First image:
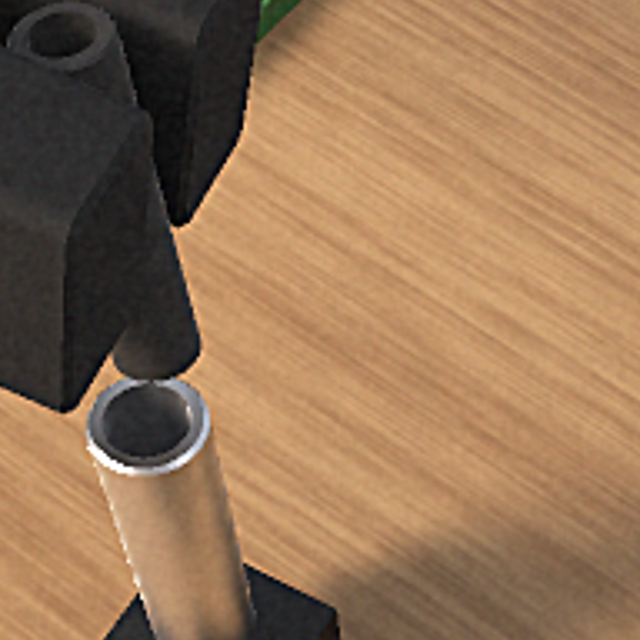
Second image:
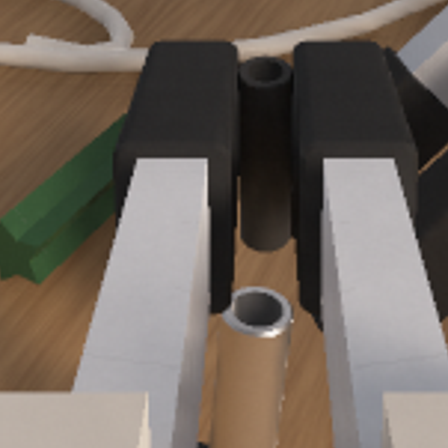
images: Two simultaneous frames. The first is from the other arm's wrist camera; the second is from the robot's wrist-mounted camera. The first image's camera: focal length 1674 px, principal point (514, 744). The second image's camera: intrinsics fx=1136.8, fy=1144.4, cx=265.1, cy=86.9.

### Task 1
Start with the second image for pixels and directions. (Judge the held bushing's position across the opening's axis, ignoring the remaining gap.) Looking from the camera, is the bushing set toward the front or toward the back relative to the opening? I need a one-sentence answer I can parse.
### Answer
It is set toward the back.

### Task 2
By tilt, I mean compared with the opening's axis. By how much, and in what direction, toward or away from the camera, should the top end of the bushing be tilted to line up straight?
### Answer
6° away from the camera

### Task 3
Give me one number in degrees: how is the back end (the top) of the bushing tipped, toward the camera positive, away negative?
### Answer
+6°

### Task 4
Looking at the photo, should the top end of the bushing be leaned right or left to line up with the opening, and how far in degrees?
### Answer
Right, 5°
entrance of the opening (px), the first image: (146, 420)
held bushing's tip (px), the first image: (156, 349)
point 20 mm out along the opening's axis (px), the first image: (95, 243)
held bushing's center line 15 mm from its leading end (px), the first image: (105, 181)
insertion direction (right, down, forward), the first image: [-0.03, 0.41, 0.91]
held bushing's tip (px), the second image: (265, 234)
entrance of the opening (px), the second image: (257, 309)
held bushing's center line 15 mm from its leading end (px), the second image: (265, 143)
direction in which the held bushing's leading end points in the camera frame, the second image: [0.00, 0.81, 0.59]
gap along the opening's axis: 10 mm
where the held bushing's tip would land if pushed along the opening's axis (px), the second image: (258, 295)
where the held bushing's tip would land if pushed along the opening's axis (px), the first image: (178, 431)

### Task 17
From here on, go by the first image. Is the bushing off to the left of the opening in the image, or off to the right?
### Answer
It's off to the right.

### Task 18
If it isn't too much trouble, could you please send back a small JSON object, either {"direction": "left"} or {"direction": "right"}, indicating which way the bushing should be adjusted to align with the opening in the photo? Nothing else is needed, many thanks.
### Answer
{"direction": "left"}

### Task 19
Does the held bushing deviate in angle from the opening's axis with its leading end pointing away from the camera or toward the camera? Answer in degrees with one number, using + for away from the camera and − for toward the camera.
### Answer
-7

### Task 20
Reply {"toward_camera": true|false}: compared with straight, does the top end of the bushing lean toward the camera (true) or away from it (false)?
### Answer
{"toward_camera": false}
